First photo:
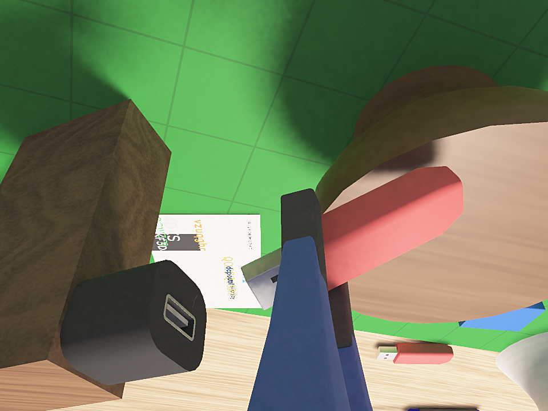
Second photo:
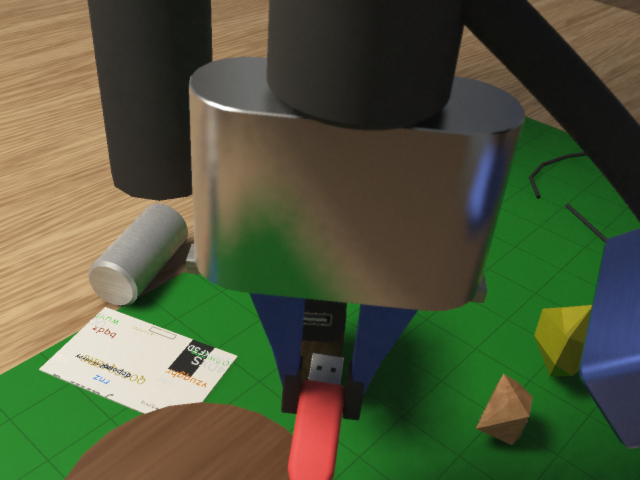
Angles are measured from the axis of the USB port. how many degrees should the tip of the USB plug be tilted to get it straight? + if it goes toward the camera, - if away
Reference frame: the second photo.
-21°
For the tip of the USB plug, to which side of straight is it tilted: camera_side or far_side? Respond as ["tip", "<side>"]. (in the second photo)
["tip", "camera_side"]
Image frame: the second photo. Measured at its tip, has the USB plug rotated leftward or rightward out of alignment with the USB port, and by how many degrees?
Rightward, 6°
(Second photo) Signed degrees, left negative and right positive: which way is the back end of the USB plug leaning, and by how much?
-6°
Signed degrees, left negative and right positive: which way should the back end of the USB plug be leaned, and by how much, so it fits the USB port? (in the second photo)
+6°
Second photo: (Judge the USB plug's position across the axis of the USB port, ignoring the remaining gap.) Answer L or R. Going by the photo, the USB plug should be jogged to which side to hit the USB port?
L
